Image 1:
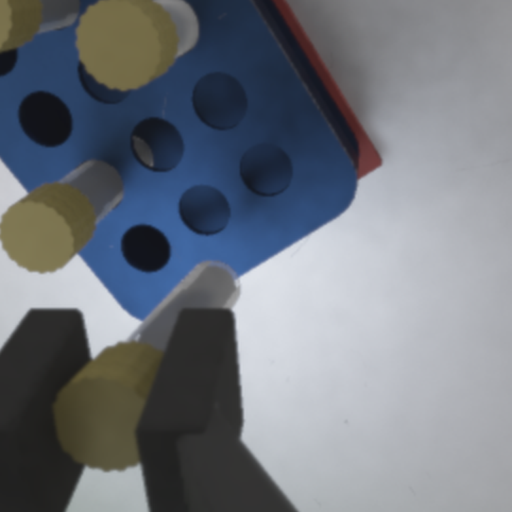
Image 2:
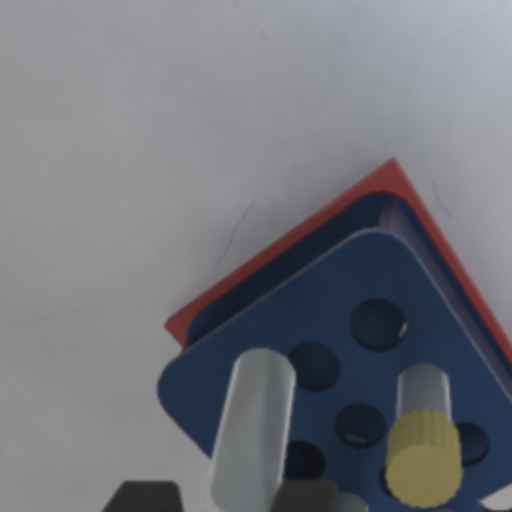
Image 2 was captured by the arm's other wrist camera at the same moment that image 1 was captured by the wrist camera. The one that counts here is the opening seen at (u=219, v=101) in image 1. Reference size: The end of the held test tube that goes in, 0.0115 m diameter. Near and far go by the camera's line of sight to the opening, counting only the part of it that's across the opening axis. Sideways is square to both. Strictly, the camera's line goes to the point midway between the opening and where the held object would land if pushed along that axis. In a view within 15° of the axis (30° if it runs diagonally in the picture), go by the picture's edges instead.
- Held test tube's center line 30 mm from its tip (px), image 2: (247, 466)
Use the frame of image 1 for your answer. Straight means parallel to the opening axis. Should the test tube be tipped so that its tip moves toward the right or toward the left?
Its tip should move toward the left.
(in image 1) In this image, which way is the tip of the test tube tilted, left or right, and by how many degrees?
Right, 2.2 degrees
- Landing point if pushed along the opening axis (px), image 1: (232, 249)
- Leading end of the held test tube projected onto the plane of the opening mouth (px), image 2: (280, 326)
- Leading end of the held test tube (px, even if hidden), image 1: (215, 285)
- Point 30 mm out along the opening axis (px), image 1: (191, 128)
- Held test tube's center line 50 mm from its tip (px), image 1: (143, 375)
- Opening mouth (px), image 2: (300, 462)
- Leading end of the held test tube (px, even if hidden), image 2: (264, 372)
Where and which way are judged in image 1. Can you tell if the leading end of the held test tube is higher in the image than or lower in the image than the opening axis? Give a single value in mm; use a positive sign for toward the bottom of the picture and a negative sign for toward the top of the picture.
+33.7
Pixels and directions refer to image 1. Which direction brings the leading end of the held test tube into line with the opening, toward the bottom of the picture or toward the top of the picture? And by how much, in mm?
Up, 33.7 mm
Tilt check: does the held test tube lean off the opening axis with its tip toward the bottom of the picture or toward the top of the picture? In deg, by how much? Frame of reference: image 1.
Down, 5.5 deg
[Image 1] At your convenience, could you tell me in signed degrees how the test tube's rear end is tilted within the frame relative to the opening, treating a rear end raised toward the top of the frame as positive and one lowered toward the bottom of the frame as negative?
+5.5°
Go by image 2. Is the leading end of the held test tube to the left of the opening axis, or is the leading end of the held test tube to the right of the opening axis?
Left
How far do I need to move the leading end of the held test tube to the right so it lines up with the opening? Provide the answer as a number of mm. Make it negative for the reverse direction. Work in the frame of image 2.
+12.0
